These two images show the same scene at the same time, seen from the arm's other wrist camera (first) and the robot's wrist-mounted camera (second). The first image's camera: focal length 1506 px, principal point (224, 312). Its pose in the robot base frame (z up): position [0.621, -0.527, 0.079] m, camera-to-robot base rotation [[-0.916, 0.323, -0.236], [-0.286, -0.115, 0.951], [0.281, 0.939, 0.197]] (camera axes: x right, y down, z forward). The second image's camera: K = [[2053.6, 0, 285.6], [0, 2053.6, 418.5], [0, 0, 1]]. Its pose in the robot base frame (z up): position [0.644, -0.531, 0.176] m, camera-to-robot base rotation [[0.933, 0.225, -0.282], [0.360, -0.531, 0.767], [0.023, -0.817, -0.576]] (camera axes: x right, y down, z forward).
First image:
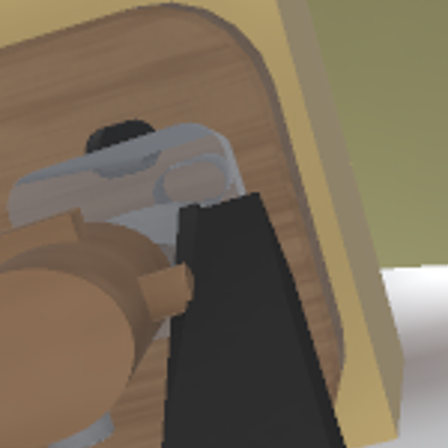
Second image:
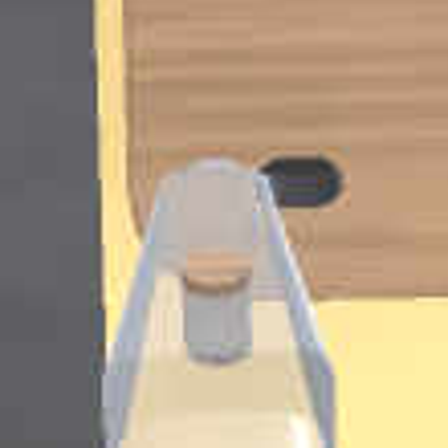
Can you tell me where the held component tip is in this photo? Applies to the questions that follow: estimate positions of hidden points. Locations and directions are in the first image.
(201, 176)
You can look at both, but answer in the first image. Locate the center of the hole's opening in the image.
(123, 149)
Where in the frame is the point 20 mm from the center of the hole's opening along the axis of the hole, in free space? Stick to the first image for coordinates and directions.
(74, 182)
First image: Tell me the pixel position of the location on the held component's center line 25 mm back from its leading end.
(160, 218)
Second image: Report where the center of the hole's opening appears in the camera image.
(299, 183)
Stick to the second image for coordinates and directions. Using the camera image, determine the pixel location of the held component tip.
(213, 174)
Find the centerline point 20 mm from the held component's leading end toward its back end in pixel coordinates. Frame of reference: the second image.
(217, 306)
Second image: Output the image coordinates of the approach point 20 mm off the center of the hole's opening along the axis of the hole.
(320, 305)
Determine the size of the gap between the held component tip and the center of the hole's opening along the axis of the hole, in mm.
5.5
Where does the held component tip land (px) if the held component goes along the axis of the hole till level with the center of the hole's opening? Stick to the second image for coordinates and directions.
(210, 144)
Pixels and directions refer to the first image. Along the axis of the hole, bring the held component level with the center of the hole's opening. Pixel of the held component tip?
(209, 167)
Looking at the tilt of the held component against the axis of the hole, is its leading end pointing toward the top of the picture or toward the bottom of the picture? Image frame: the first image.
Down
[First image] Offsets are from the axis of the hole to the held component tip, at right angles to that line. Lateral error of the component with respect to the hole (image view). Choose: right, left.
Right
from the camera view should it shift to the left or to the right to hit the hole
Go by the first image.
to the left
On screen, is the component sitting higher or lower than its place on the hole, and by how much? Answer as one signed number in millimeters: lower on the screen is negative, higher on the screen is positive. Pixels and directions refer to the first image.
-1.6 mm
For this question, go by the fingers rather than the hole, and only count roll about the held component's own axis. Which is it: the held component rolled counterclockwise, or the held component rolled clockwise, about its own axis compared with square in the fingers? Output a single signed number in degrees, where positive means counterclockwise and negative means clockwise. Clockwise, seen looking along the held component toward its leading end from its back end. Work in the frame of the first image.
0.0
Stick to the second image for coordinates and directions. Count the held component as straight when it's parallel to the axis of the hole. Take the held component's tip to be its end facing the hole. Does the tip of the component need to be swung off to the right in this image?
No.
